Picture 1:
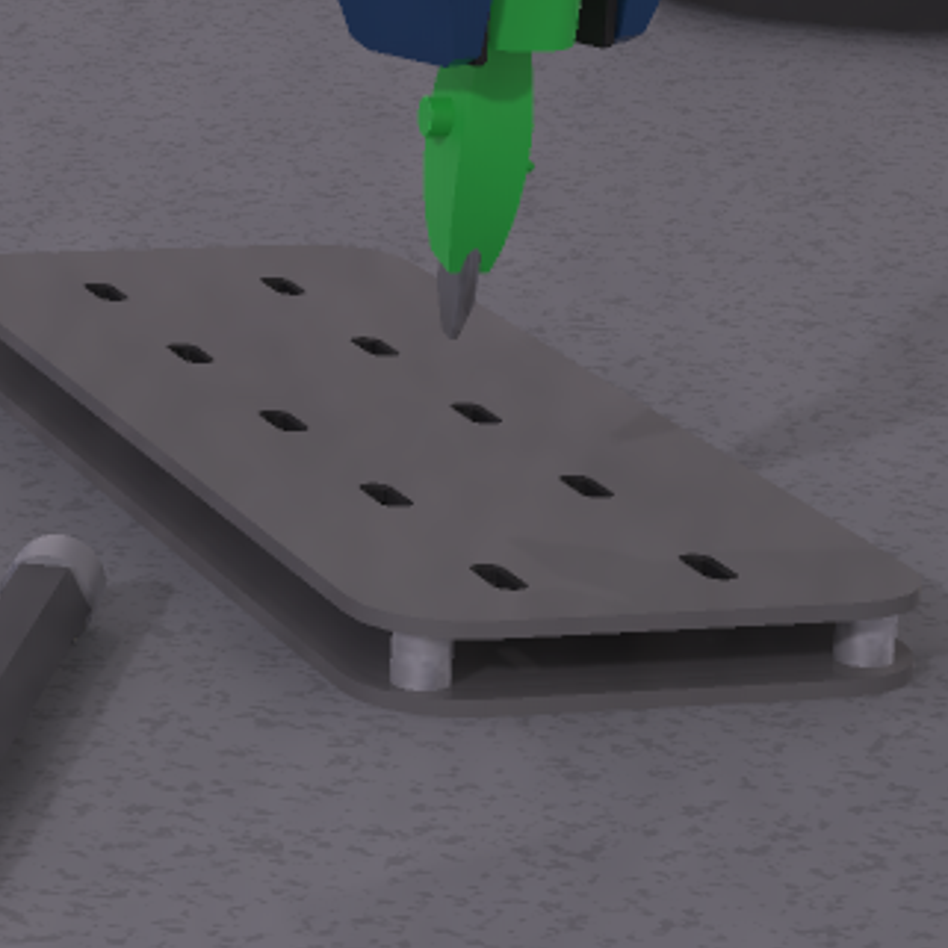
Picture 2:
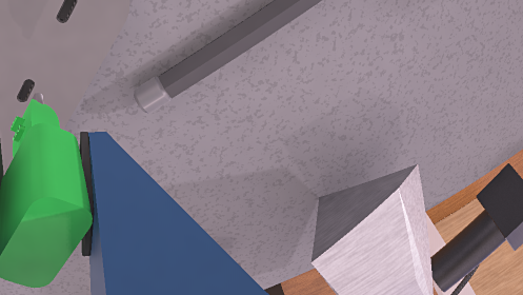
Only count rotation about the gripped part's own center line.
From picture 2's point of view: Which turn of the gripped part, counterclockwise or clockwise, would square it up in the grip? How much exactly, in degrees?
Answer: 27° counterclockwise

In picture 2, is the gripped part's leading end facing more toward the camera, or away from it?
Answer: Away
